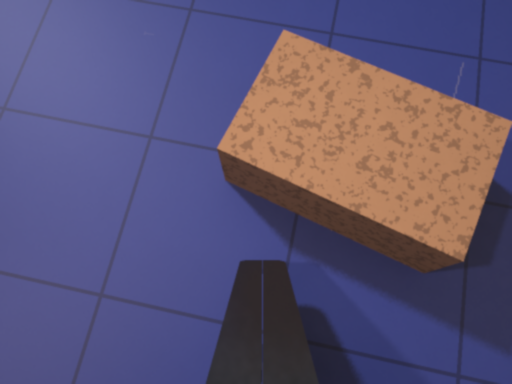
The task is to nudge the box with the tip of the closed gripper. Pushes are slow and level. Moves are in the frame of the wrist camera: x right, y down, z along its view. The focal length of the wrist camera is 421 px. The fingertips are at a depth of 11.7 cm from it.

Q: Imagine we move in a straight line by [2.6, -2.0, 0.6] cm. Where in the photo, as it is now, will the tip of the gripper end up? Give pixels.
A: [352, 193]

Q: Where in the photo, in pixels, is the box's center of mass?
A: [355, 153]

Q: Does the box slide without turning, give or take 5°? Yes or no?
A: No
